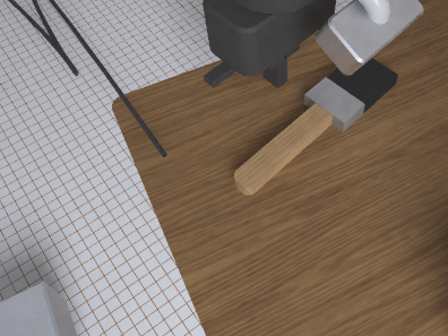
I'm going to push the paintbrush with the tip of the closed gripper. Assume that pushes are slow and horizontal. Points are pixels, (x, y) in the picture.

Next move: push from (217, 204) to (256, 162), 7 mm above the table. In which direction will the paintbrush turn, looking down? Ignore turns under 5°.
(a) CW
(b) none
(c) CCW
b
